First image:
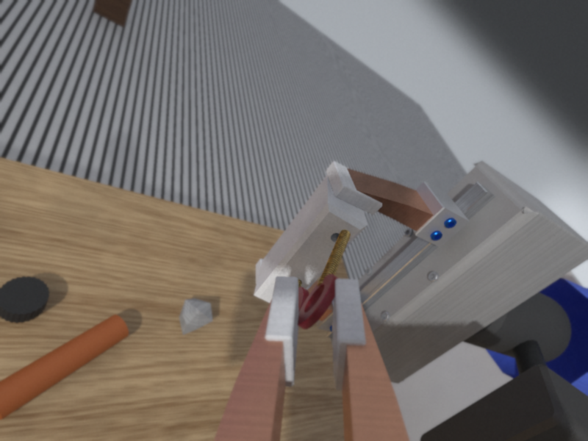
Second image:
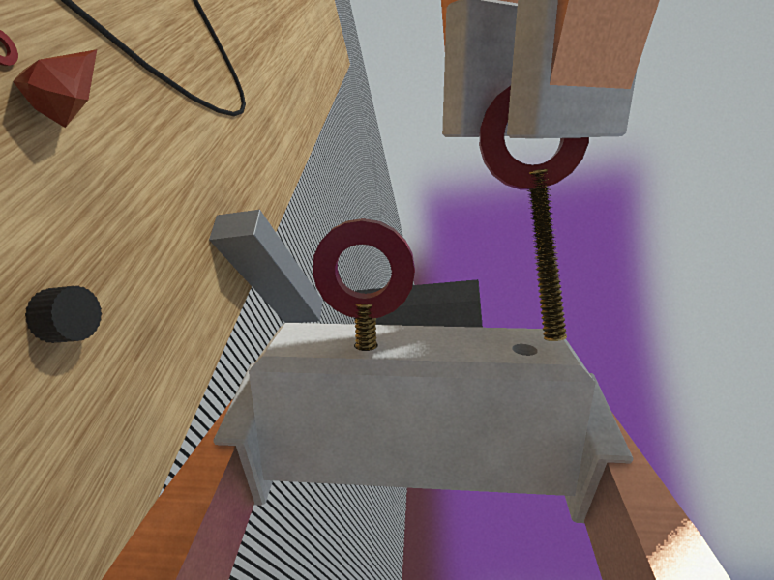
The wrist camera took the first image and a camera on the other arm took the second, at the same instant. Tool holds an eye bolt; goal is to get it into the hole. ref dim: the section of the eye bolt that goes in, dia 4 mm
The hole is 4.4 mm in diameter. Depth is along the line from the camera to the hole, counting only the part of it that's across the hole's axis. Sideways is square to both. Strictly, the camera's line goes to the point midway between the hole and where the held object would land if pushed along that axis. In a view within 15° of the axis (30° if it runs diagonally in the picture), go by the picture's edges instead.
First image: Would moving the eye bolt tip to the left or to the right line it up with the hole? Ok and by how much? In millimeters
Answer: left, 3.5 mm

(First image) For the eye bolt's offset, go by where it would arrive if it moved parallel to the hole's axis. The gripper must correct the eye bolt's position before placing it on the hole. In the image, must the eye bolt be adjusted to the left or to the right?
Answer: To the left

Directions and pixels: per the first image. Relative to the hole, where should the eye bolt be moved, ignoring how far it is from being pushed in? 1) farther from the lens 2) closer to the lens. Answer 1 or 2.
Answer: 1

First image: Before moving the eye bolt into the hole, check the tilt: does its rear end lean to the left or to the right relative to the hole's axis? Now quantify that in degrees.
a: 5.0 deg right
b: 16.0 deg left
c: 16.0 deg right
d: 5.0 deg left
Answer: b

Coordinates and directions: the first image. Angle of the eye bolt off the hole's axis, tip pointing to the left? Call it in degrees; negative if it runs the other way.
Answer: -16.0
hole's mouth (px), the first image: [336, 237]
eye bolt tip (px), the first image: [345, 233]
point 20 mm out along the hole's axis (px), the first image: [338, 273]
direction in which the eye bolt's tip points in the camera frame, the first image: [0.35, -0.52, 0.78]
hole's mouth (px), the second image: [524, 349]
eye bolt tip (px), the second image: [555, 338]
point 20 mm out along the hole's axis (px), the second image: [537, 240]
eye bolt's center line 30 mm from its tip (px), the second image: [536, 165]
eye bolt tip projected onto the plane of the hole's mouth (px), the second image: [553, 351]
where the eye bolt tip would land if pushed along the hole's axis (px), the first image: [345, 229]

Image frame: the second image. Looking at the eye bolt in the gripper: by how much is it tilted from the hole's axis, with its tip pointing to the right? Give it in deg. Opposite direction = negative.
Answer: 12.6

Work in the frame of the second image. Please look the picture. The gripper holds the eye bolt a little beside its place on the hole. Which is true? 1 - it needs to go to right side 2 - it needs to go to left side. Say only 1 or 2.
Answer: 2
